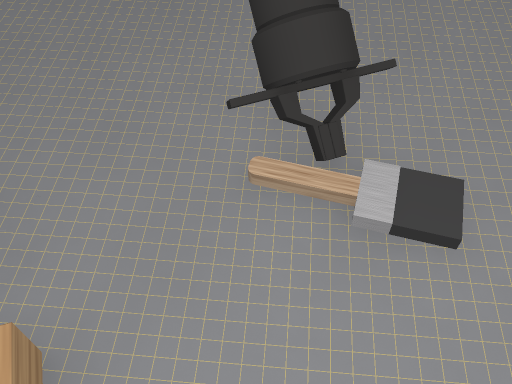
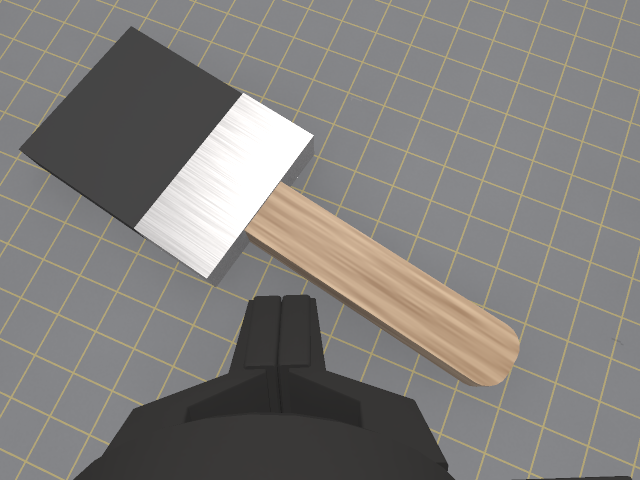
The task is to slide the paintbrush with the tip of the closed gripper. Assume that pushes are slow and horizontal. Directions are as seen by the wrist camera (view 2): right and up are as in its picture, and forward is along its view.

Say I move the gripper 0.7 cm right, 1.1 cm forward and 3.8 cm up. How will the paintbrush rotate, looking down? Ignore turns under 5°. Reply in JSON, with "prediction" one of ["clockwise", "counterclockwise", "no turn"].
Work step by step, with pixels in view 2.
The push goes from (284, 324) to (309, 190).
In view 2, it goes mostly up.
The center of mass is at (239, 195).
The push's line passes right of the center of mass.
Pushing up, right of the center of mass, turns it counterclockwise.
Answer: {"prediction": "counterclockwise"}

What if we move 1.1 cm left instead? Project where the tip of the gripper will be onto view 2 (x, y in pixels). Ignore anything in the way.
(244, 324)
